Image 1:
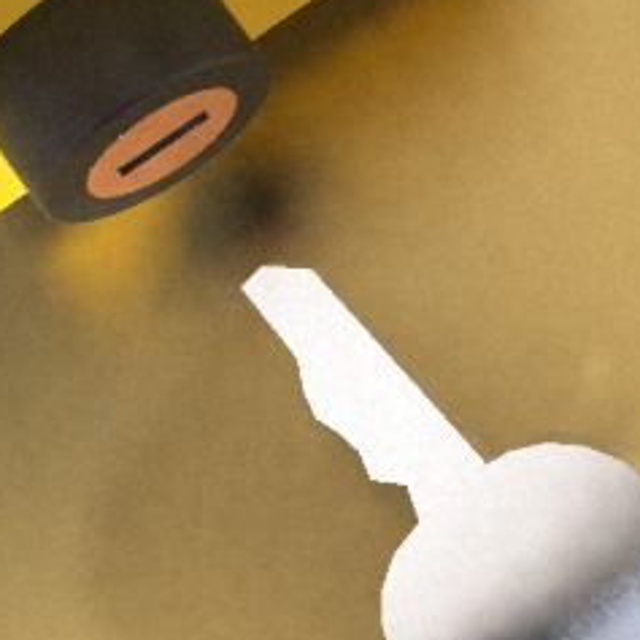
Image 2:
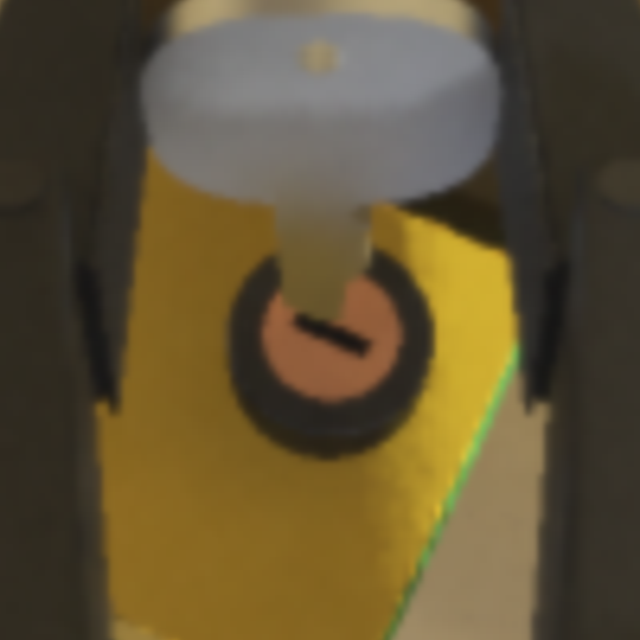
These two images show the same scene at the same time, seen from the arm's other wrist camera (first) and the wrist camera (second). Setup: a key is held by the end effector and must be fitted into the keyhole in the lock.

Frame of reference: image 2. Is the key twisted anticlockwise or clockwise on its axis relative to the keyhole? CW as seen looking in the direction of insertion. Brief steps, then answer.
Across its leading end, its midline runs from x=315, y=309 to x=341, y=308
Matched to the keyhole, that would run from x=316, y=304 to x=340, y=313
So it's rolled about 25° anticlockwise
Answer: Anticlockwise
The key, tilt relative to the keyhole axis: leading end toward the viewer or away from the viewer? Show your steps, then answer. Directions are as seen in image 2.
If it were straight, the key would be seen about 18° from end-on
It's seen about 25° from end-on
Its tail end leans 25 - 18 = 7° away from the viewer, so its leading end points toward the viewer
Answer: Toward
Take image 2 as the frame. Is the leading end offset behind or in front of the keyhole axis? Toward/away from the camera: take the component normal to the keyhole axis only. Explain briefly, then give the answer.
Image 2: leading end at x=328, y=308, keyhole at x=331, y=333
Image 1: leading end at x=256, y=274, keyhole at x=163, y=143
Let g be the gap along the axis, d the offset away from image 2's camera, and s the offset to the right in image 2
s ≈ -0.6 mm
In image 2 it looks 2.4 mm out along the axis: 0.3 g + 0.95 d + 0.01 s = 2.4
In image 1 it looks 13.0 mm out along the axis: 0.94 g + 0.32 d + 0.12 s = 13.0
Solving: g = 14.6 mm, d = -2.1 mm
Answer: In front
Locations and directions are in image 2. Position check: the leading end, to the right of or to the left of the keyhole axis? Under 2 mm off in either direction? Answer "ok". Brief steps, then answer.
Leading end at x=328, y=308, keyhole at x=331, y=333
Gap along the axis ≈ 14.6 mm
Pushed straight in, it lands at x=324, y=351
Its miss has a component of 5.4 px to the left
Scale that way ≈ 9.33 px/mm
Offset = 5.4 / 9.33 = 0.6 mm
Answer: ok
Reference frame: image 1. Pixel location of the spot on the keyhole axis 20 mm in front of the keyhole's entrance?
x=298, y=328
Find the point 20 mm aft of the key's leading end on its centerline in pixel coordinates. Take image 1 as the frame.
x=418, y=455
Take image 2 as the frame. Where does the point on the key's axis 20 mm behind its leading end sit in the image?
x=325, y=211
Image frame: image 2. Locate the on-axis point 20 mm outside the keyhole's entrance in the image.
x=338, y=272
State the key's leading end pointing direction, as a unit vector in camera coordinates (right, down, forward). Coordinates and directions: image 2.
[0.02, 0.56, 0.83]
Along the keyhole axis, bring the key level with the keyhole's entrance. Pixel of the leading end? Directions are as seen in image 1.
x=156, y=137
